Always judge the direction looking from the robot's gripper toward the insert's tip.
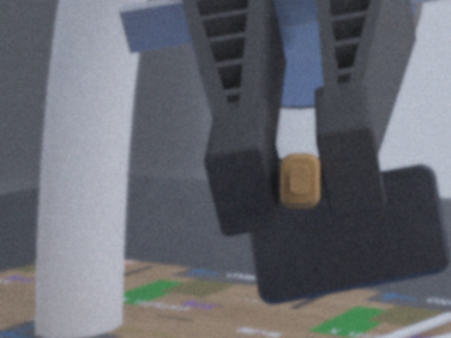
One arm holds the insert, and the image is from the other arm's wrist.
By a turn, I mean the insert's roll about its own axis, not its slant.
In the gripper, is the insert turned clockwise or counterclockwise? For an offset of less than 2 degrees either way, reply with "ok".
Counterclockwise
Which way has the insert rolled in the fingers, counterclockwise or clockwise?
Counterclockwise
